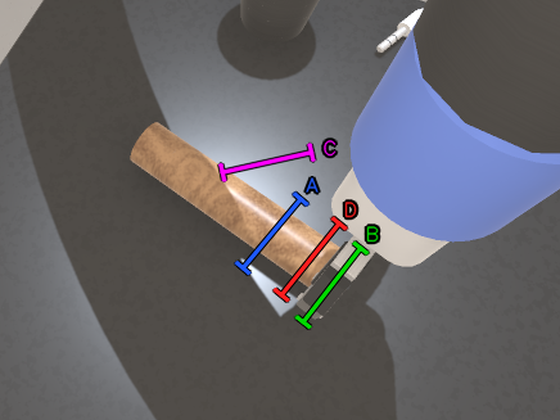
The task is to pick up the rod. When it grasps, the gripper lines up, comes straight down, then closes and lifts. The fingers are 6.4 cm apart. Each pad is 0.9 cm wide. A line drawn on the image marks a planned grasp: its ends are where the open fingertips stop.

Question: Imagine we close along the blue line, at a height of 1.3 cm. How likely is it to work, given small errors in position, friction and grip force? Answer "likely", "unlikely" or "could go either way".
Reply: likely
